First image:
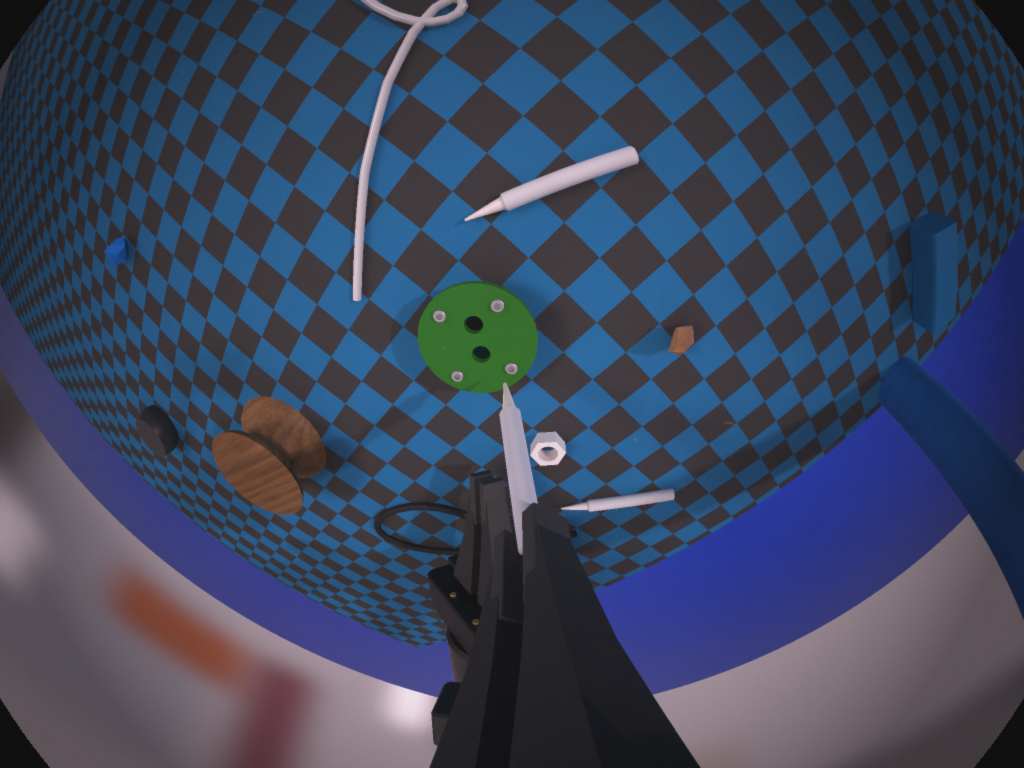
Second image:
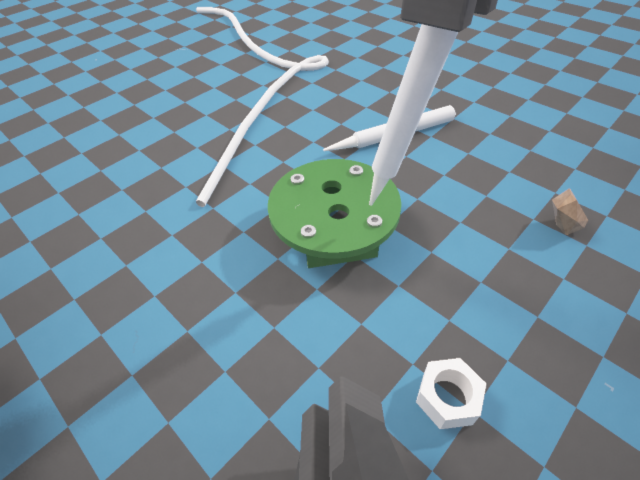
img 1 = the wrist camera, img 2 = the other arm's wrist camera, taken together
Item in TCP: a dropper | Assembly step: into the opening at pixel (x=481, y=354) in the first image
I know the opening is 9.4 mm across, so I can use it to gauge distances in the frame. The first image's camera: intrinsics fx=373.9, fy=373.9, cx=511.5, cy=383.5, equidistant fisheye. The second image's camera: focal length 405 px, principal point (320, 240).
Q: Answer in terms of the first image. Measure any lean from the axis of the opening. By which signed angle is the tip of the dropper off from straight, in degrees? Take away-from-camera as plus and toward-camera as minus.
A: -6°
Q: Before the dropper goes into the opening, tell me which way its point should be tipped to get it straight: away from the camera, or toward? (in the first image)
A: Away
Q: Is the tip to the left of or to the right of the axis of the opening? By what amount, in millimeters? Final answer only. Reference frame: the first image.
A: Right, 14.2 mm
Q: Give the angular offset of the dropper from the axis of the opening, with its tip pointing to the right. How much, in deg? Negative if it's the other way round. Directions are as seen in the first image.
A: -11
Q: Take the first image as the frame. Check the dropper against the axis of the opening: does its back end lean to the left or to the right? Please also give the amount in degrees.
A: Right, 11 deg
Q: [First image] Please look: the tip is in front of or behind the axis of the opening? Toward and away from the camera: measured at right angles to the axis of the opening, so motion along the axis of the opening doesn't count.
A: Behind
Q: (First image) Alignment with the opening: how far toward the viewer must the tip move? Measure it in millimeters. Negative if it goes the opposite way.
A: 5.9
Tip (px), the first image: (505, 383)
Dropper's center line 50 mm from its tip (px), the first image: (518, 467)
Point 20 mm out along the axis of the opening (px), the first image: (475, 375)
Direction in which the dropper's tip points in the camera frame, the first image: [-0.12, -0.64, 0.76]
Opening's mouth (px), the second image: (338, 211)
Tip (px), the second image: (370, 204)
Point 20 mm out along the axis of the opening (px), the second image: (338, 175)
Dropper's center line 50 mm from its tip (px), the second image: (411, 100)
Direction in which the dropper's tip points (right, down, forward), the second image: [-0.13, 0.53, 0.84]
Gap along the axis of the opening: 12.5 mm
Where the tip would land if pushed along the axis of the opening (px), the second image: (369, 225)
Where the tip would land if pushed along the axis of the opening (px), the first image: (506, 370)
